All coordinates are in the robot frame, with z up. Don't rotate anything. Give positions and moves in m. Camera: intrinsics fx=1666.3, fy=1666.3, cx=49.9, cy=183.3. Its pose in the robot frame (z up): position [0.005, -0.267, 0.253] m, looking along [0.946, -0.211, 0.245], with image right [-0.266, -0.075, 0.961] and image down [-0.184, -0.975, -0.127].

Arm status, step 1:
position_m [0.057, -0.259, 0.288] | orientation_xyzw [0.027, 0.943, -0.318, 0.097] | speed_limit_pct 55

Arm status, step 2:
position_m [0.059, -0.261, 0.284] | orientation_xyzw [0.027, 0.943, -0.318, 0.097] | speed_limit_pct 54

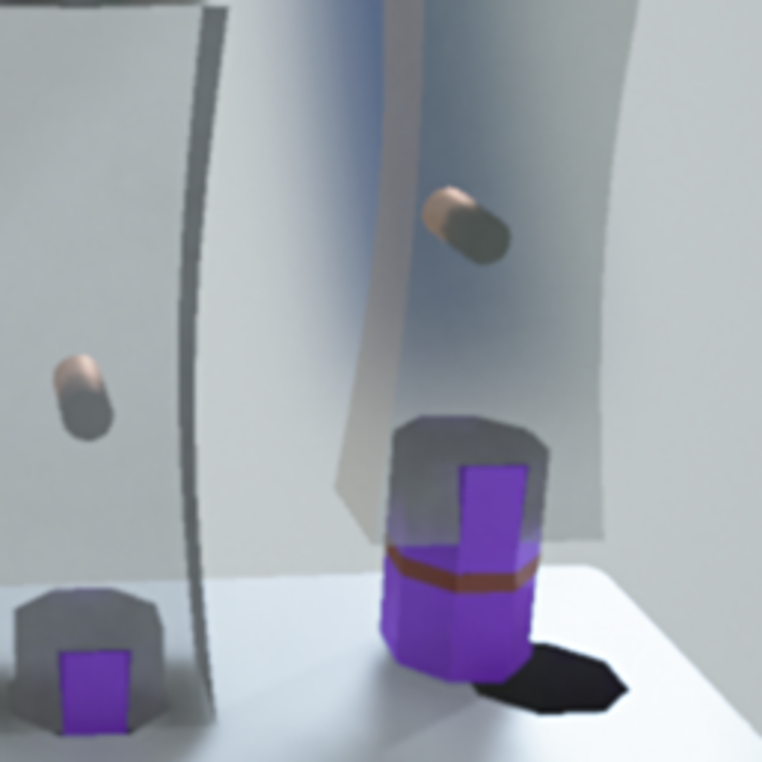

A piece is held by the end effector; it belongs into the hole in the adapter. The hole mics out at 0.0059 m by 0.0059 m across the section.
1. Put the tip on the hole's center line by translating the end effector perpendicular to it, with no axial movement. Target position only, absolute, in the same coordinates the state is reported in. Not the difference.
[0.056, -0.261, 0.286]
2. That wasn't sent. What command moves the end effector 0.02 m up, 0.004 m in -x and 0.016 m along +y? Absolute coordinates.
[0.055, -0.245, 0.304]
